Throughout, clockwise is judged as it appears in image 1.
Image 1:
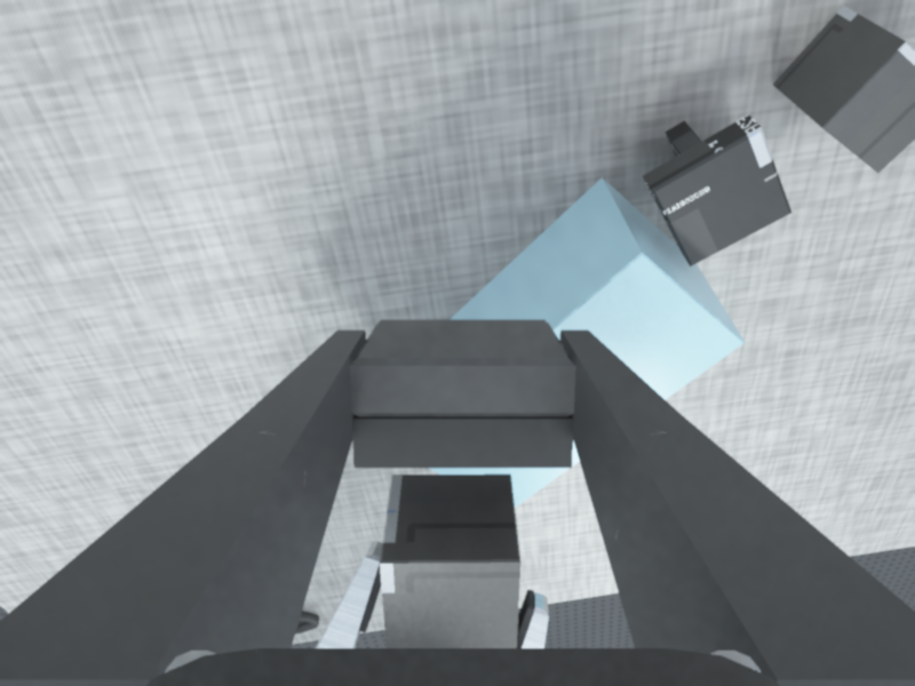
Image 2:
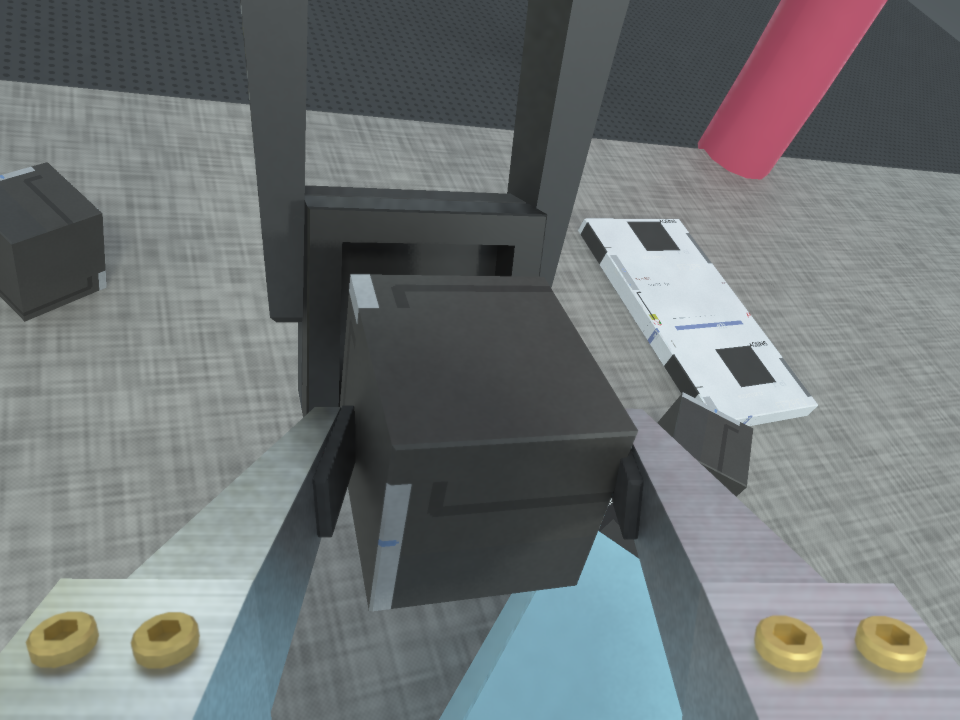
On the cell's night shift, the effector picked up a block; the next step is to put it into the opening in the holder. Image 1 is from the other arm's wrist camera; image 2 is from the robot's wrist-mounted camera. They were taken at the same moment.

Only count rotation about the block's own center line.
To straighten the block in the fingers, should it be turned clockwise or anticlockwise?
Clockwise

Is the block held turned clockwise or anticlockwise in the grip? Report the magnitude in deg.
9.8 degrees anticlockwise

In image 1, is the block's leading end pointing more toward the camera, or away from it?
Toward
